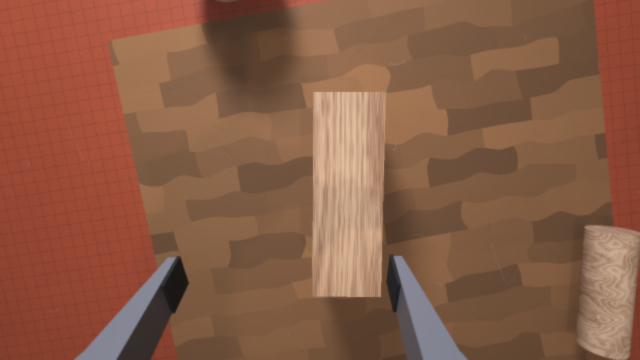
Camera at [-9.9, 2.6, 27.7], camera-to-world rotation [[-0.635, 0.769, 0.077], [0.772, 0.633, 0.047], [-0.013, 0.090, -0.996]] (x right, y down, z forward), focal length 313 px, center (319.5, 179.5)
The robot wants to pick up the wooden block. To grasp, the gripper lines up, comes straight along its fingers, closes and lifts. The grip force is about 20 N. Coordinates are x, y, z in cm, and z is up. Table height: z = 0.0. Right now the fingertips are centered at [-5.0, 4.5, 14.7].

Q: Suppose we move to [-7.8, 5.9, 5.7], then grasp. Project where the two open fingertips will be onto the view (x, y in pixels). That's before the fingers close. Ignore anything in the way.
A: [280, 205] and [402, 203]

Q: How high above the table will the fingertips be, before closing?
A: 5.7 cm

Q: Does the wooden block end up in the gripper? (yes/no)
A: yes

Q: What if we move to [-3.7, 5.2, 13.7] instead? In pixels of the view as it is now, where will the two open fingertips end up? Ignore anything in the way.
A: [189, 291] and [376, 290]

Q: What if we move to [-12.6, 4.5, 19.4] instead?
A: [278, 121] and [615, 117]
